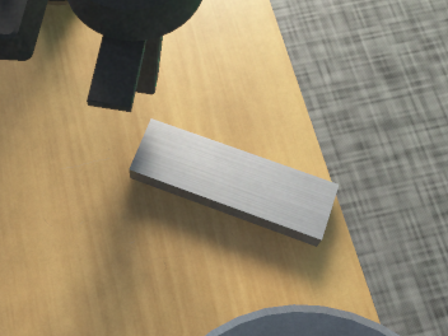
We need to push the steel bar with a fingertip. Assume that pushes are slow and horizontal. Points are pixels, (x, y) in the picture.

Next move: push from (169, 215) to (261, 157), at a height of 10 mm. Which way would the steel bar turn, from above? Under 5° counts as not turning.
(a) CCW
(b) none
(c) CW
c
